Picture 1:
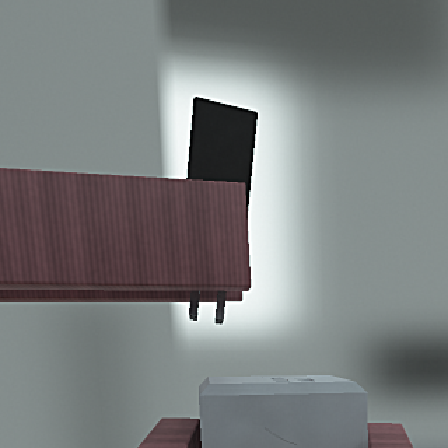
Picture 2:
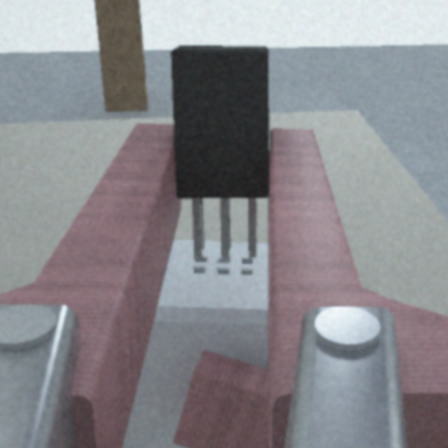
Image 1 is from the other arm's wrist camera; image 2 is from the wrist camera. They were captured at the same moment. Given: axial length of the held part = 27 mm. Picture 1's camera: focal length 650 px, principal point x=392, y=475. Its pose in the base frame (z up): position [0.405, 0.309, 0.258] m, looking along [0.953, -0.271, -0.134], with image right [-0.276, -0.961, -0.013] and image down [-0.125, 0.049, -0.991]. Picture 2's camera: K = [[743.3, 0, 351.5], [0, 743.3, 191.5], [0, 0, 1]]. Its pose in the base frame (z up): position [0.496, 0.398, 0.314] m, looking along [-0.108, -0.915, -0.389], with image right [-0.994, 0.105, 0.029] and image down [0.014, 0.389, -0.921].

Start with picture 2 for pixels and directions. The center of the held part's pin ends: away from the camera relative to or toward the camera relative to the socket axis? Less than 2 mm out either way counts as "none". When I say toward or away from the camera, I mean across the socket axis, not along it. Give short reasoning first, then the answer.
Picture 2: tip at x=226, y=252, socket at x=223, y=265
Picture 1: tip at x=206, y=319, socket at x=292, y=379
Let g be the gap along the axis, d the offset away from picture 2's camera, and s the offset to the right in picture 2
s ≈ 0.3 mm
In picture 2 it looks 1.7 mm out along the axis: 0.88 g + 0.48 d = 1.7
In picture 1 it looks -11.8 mm across the axis (right is positive): 0.99 d + 0.16 s = -11.8
Solving: g = 8.5 mm, d = -12.0 mm
So: Toward
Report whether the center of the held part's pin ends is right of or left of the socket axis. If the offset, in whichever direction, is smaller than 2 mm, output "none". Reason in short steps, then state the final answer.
Tip at x=226, y=252, socket at x=223, y=265
Gap along the axis ≈ 8.6 mm
Pushed straight in, it lands at x=224, y=307
Its miss has a component of 2.0 px right
Scale that way ≈ 7.02 px/mm
Offset = 2.0 / 7.02 = 0.3 mm
So: none
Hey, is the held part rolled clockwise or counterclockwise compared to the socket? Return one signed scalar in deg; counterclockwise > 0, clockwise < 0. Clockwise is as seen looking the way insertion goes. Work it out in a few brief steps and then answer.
Across its tip, its midline runs from x=195, y=253 to x=256, y=252
Matched to the socket, that would run from x=195, y=253 to x=256, y=252
So it's rolled about 0°
So: 0
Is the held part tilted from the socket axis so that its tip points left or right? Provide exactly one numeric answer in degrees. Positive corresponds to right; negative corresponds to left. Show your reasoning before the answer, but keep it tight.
Tip at x=226, y=252
20 mm back along its center line: x=223, y=102
If it were straight, that would be at x=231, y=107
The difference has a component of 8.9 px left
At about 8.17 px/mm, that's 8.9 / 8.17 = 1.1 mm
Its tail end leans asin(1.1 / 20) = 3° that way, so its tip points right
So: 3
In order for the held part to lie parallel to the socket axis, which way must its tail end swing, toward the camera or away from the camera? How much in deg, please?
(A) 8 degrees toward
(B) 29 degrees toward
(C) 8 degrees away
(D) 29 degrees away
A
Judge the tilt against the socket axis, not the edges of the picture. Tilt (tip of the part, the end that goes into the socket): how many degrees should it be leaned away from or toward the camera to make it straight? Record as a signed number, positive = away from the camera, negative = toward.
8°
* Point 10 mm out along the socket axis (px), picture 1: x=290, y=310
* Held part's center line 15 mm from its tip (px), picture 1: x=216, y=209
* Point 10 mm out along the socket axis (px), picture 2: x=225, y=205
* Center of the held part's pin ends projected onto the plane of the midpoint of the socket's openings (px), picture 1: x=209, y=381
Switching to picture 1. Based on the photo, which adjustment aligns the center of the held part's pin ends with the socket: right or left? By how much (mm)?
11.9 mm right
